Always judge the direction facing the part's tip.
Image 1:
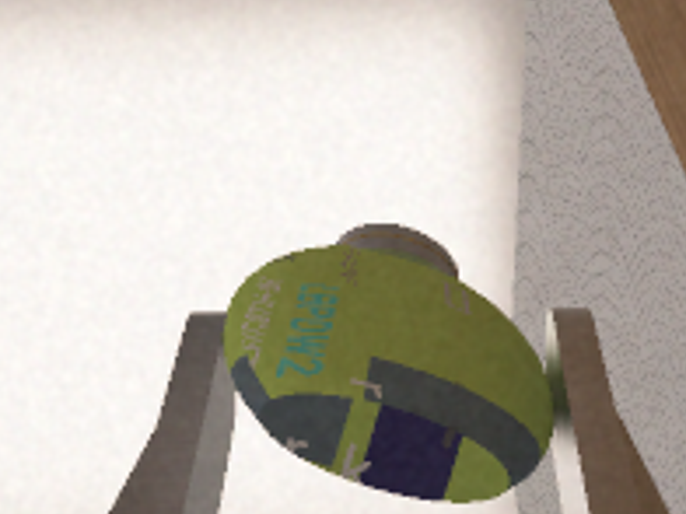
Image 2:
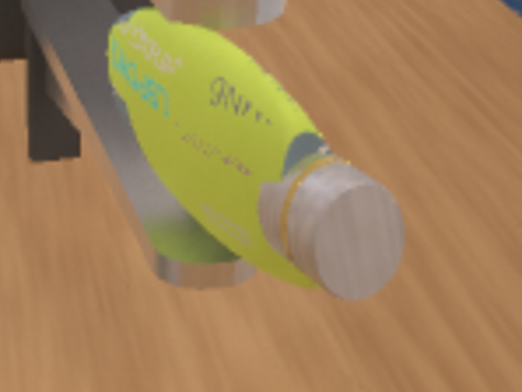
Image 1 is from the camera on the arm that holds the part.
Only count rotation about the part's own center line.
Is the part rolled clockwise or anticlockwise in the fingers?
Anticlockwise
